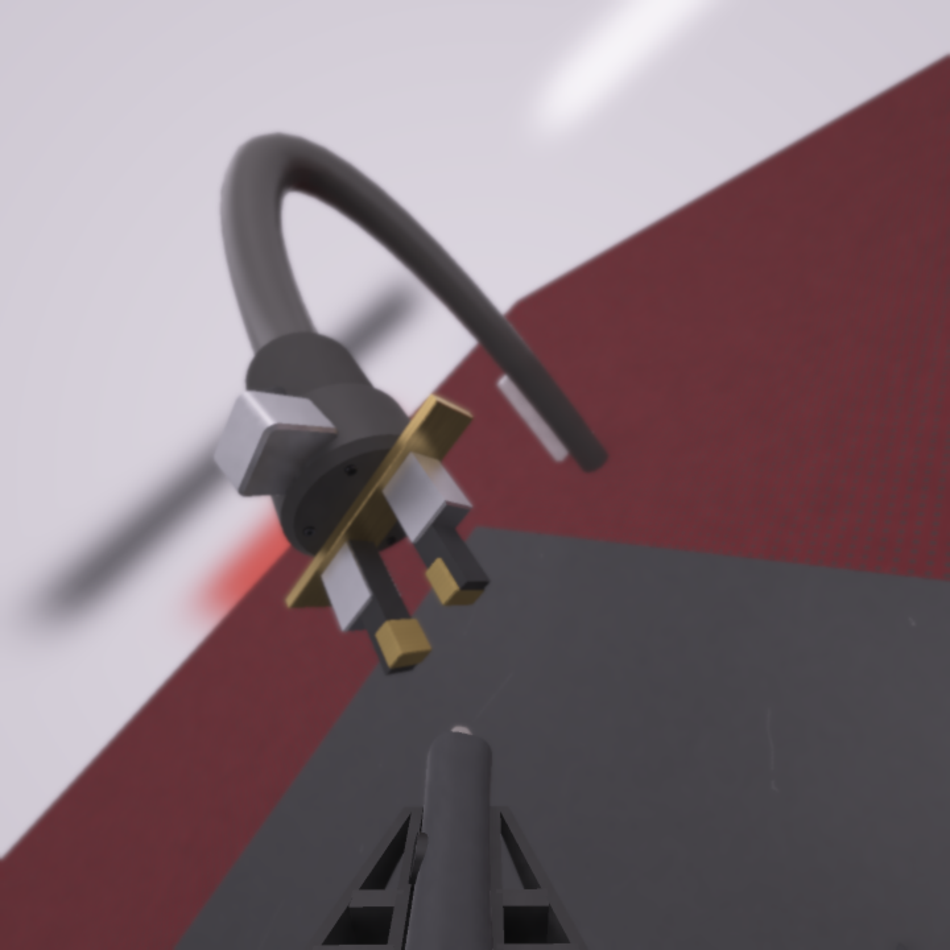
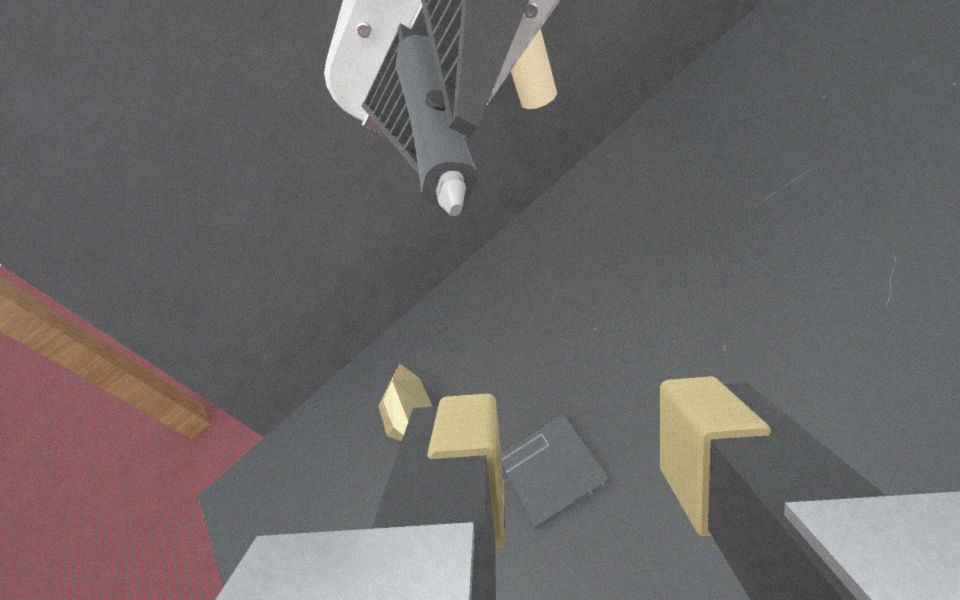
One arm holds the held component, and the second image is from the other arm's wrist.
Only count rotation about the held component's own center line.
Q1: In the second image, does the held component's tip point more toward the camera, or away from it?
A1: toward
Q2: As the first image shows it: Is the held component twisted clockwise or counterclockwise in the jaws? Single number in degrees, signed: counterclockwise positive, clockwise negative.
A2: -15.5
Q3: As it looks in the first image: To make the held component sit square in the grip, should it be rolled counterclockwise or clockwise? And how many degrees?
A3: 15.5 degrees counterclockwise
